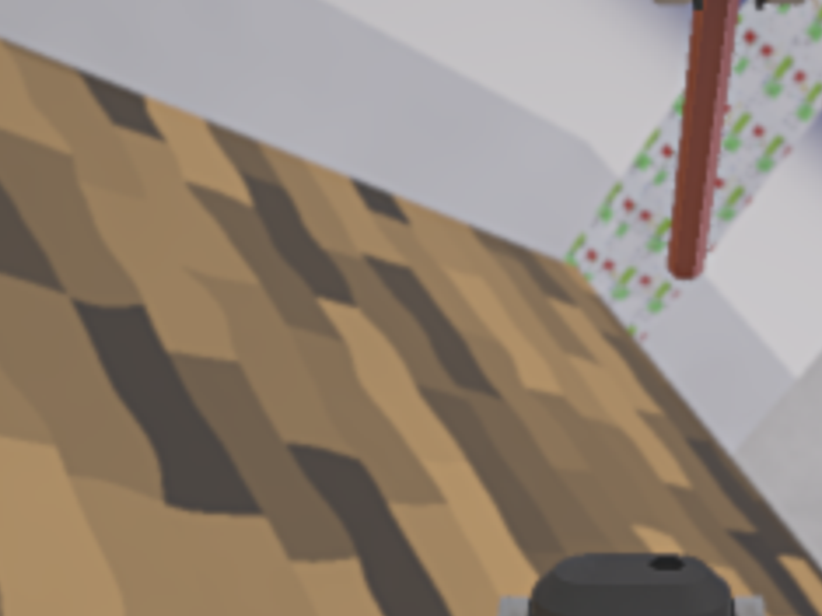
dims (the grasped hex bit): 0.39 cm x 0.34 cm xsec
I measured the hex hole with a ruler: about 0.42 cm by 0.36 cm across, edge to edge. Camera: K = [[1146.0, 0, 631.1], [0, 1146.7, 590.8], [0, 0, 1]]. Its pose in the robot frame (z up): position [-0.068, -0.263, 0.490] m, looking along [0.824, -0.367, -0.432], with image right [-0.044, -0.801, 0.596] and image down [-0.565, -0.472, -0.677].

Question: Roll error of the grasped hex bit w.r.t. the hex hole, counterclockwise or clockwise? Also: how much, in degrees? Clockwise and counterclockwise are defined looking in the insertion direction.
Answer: Unclear from this view: probably between 22.0° clockwise and 22.0° counterclockwise. I'd look again from closer, or from another side.
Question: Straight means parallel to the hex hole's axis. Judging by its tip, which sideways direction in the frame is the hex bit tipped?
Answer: Left
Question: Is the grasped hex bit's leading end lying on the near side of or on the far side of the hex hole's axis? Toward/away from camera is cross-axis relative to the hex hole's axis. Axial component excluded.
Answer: Far side
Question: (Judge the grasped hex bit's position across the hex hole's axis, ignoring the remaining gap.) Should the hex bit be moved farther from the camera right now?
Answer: No
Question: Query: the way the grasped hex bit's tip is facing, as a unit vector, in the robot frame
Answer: [0.30, -0.53, -0.79]
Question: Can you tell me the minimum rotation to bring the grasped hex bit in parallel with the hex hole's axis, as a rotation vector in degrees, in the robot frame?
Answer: [-3, 21, -15]
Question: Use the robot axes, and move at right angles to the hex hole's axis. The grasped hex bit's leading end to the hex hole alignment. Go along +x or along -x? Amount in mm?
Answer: -x, 8 mm
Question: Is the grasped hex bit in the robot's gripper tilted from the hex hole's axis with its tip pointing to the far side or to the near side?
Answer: Far side
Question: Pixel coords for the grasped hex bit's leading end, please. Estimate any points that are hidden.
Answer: (684, 271)
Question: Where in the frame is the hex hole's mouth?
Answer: (667, 564)
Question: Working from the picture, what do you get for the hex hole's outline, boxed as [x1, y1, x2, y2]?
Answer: [648, 557, 685, 571]
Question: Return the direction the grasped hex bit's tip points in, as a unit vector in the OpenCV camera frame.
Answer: [-0.06, 0.62, 0.78]
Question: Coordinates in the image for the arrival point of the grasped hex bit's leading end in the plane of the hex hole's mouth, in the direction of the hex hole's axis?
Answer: (679, 533)
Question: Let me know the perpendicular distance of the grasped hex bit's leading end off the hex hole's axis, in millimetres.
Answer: 9 mm
